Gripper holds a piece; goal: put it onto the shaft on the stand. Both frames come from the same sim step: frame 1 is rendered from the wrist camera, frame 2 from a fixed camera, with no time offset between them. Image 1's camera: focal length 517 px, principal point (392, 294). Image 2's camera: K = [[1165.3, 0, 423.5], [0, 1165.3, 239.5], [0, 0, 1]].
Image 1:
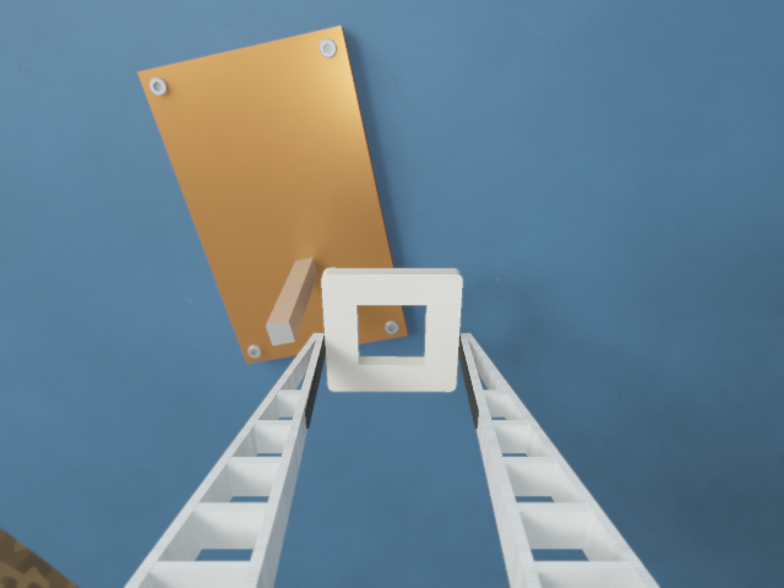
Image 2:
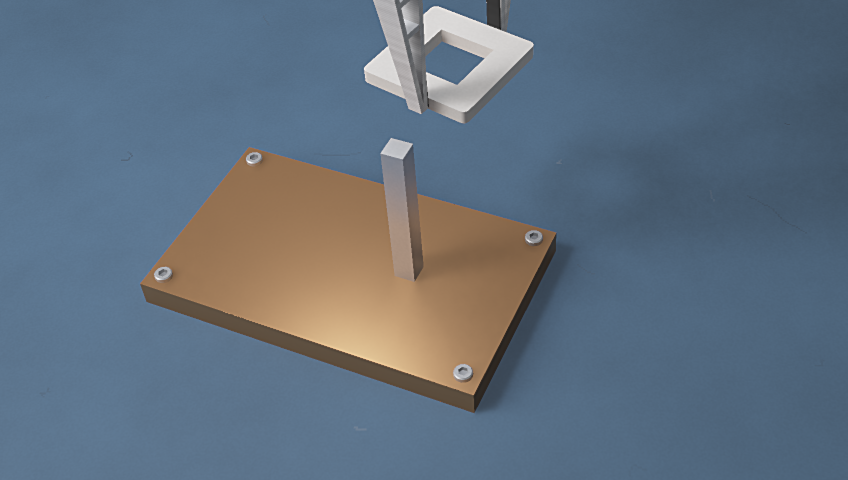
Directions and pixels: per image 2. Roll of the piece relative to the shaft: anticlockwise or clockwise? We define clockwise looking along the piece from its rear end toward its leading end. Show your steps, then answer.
Across its leading end, its midline runs from (400, 48) to (501, 89)
Matched to the shaft, that would run from (393, 55) to (507, 82)
So it's rolled about 11° clockwise
So: Clockwise
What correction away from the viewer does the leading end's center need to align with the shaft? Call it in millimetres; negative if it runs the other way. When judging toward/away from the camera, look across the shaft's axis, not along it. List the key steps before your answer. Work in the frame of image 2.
Image 2: leading end at (449, 68), shaft at (396, 148)
Image 1: leading end at (392, 328), shaft at (280, 333)
Let g be the gap along the axis, d the offset away from image 2's camera, and s the offset to the right in image 2
s ≈ 16.8 mm
In image 2 it looks 21.7 mm out along the axis: 0.74 g + 0.67 d - 0.02 s = 21.7
In image 1 it looks -12.0 mm out along the axis: 0.52 g - 0.76 d + 0.4 s = -12.0
Solving: g = 4.6 mm, d = 27.8 mm
So: -27.8
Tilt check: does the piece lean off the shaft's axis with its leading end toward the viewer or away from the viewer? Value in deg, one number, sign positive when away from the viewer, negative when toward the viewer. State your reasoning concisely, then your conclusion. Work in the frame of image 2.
Leading end at (449, 68)
10 mm back along its center line: (448, 41)
If it were straight, that would be at (448, 41)
The difference has a component of 0.2 px toward the viewer
At about 2.14 px/mm, that's 0.2 / 2.14 = 0.1 mm
Its rear end leans asin(0.1 / 10) = 1° that way, so its leading end points away from the viewer
So: 1
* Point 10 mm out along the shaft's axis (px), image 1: (273, 351)
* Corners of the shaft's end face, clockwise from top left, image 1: (265, 325), (288, 321), (295, 341), (272, 345)
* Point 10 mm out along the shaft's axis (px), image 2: (394, 121)
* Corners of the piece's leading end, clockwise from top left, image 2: (363, 81), (435, 16), (535, 55), (465, 125)
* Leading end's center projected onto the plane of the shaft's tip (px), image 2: (450, 80)
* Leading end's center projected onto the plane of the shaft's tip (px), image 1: (392, 320)
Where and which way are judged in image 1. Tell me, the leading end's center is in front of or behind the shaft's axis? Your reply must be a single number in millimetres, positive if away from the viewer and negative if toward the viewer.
-11.2
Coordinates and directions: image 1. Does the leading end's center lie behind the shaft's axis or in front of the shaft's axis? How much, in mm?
In front, 11.2 mm
